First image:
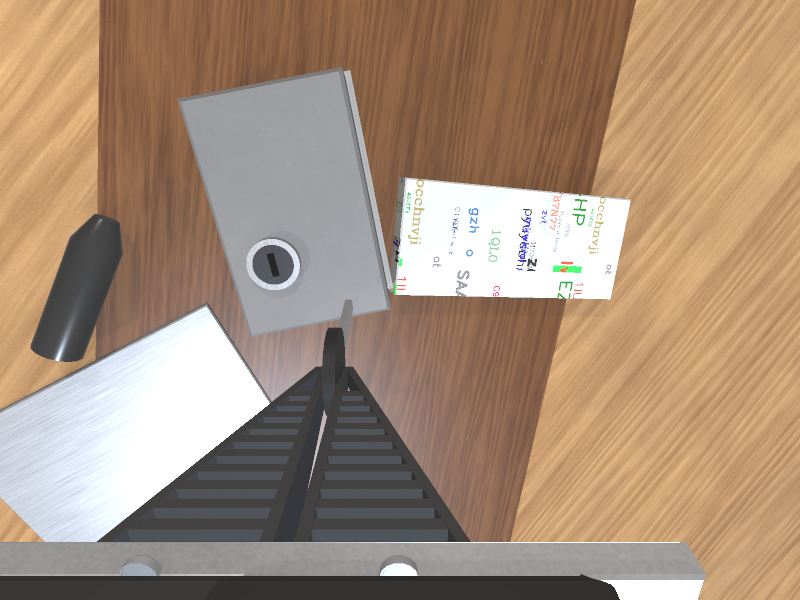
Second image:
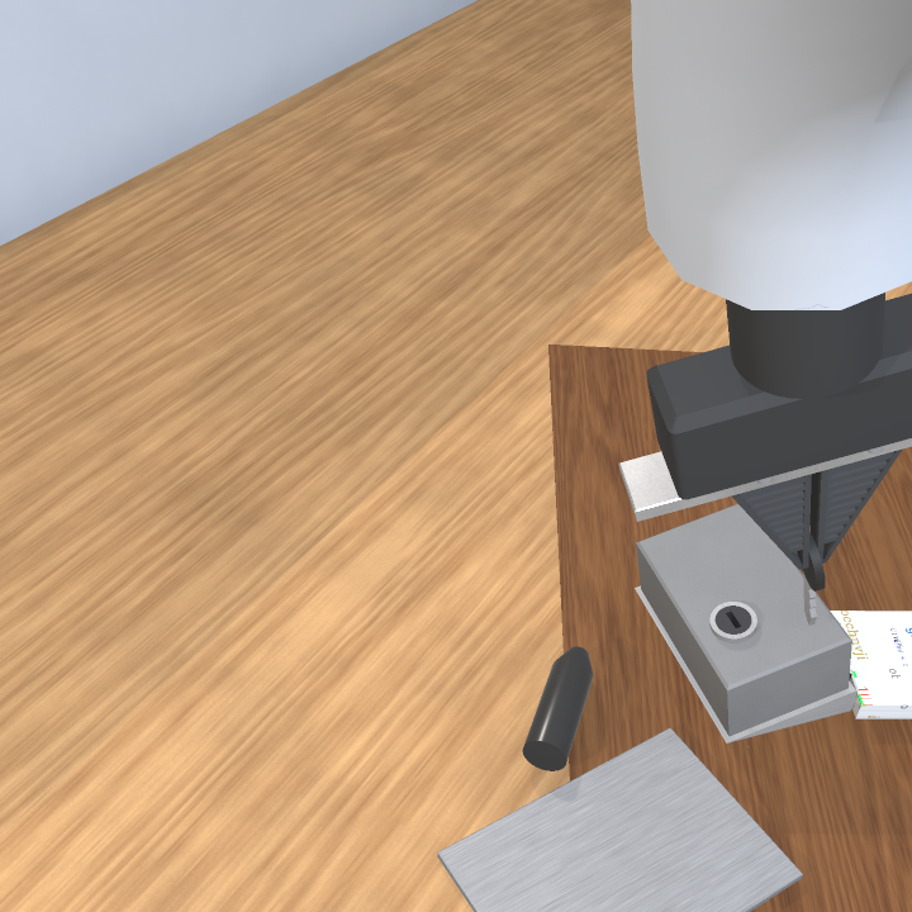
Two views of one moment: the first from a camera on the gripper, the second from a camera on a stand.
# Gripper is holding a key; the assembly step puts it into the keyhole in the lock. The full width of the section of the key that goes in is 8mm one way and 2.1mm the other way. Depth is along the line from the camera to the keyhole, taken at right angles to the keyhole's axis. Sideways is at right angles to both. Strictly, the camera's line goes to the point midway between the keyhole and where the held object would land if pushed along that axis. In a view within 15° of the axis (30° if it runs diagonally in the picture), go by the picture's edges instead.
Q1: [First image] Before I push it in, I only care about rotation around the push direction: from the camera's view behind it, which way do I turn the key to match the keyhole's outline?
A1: Counterclockwise
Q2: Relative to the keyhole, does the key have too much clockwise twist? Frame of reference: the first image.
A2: Yes.
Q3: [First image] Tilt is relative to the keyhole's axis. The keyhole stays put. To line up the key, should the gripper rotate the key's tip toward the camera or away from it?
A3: Rotate the tip 5° away from the camera.
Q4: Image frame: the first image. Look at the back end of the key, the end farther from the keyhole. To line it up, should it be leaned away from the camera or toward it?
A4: Toward it
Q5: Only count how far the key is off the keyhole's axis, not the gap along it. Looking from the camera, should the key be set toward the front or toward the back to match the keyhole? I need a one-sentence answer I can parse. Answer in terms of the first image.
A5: It should be set toward the front.
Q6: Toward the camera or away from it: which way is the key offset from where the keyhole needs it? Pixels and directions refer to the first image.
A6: Away
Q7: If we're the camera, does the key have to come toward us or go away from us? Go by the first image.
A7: toward us
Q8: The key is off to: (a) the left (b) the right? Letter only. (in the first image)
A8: b
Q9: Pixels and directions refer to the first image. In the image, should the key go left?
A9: Yes
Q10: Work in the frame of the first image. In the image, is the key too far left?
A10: No
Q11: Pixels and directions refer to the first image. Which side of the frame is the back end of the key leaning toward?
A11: Left
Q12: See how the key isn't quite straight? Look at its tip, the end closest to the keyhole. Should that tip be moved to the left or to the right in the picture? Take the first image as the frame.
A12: Left
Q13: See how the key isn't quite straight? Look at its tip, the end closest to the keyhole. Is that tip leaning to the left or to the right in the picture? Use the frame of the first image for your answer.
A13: Right
